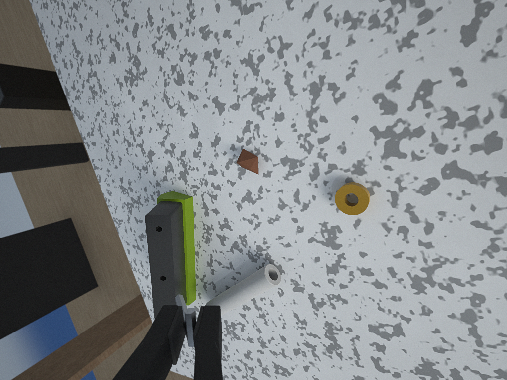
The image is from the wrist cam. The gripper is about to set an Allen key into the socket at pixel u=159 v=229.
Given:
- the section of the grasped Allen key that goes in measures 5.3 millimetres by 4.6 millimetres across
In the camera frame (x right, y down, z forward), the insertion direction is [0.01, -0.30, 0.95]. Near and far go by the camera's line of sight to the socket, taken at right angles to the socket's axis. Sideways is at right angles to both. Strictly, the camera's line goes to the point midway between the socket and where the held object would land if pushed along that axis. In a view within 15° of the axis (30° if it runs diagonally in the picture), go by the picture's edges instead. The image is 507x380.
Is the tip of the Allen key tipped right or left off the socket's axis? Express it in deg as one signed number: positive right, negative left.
-16

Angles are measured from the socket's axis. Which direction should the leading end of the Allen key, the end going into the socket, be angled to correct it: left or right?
right

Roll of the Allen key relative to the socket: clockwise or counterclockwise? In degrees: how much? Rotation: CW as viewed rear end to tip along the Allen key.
Can't tell exactly from this view: probably between 9° clockwise and 36° counterclockwise. A closer look or another angle would help.

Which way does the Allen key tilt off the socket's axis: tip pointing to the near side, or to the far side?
Far side

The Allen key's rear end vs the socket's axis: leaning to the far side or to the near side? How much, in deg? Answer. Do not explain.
Near side, 26°

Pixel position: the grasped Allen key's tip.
(178, 298)

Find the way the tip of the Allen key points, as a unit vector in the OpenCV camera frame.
[-0.44, -0.07, 0.89]

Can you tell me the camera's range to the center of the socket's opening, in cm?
23.0 cm

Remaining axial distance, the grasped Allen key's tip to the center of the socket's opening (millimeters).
66.6 mm

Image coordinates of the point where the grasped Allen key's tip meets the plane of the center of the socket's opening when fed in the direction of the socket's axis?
(201, 244)

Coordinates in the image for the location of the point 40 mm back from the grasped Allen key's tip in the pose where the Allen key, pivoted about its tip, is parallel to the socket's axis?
(152, 359)

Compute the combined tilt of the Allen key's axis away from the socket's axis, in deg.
30°

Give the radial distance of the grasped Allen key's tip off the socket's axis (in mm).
40.0 mm
